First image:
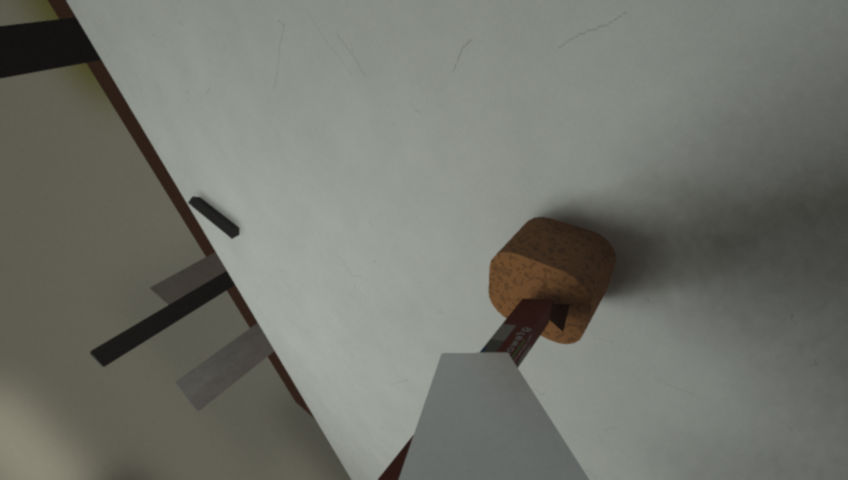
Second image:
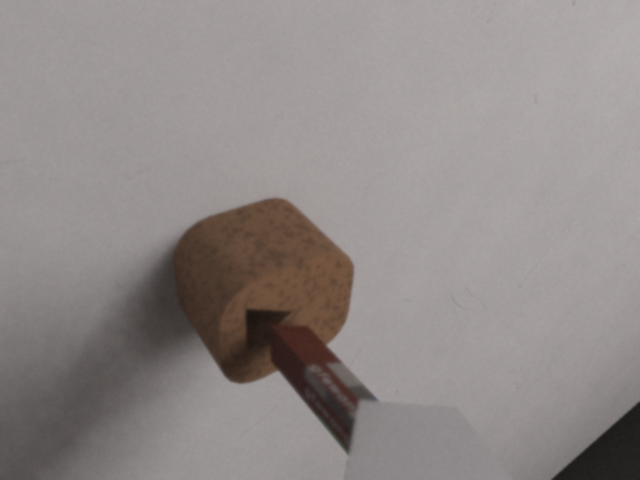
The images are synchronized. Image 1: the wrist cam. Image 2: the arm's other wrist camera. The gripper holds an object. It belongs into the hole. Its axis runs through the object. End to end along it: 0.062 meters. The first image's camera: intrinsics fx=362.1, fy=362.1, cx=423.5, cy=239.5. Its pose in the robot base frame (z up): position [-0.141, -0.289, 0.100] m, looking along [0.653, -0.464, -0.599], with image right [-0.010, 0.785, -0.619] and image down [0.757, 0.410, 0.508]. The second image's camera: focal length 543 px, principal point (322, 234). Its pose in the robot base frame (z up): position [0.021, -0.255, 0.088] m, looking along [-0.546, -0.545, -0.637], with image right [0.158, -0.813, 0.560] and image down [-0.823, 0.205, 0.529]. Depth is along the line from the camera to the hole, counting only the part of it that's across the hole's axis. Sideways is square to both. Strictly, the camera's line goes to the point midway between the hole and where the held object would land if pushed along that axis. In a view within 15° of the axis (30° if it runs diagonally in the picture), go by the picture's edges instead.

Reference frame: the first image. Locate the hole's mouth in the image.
(554, 313)
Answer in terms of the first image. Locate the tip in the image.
(541, 307)
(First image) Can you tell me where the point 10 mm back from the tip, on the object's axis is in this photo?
(524, 329)
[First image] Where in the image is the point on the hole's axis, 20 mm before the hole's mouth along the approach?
(524, 361)
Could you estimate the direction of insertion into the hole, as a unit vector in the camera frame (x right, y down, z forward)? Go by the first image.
[0.62, -0.51, 0.60]
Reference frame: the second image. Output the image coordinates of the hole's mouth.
(261, 324)
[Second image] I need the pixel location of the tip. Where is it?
(283, 337)
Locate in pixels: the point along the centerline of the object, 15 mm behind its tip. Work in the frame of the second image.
(327, 387)
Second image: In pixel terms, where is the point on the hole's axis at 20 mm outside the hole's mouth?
(318, 397)
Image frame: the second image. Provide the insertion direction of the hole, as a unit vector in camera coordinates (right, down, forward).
[-0.56, -0.53, 0.64]
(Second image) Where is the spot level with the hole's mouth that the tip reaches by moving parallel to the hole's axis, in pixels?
(276, 328)
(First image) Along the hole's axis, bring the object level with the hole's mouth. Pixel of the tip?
(545, 301)
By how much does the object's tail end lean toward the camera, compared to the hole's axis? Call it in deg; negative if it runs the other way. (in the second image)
1
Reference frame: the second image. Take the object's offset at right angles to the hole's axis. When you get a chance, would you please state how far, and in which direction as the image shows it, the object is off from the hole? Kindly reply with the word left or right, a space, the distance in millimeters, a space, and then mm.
right 2 mm
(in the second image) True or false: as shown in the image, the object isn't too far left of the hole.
True
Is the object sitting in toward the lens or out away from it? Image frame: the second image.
out
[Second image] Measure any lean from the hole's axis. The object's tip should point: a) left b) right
b
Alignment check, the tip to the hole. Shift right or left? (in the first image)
Right
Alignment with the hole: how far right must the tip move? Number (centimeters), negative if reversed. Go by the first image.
0.4
